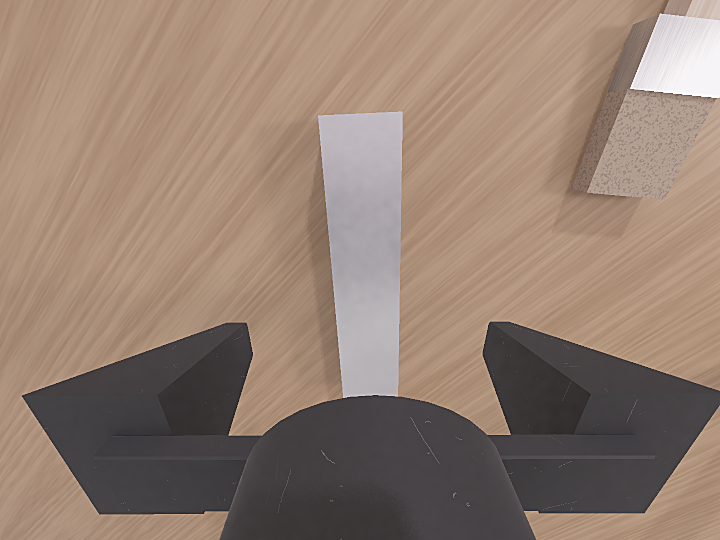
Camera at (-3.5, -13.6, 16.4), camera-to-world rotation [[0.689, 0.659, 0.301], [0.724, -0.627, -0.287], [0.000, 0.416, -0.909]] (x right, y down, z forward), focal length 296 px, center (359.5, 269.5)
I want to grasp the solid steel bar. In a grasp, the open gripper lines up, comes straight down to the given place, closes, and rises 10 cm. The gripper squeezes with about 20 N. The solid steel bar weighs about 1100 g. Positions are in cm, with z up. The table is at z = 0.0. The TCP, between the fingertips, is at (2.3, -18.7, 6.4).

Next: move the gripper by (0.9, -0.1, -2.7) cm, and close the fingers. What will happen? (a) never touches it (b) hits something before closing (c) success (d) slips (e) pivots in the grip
a
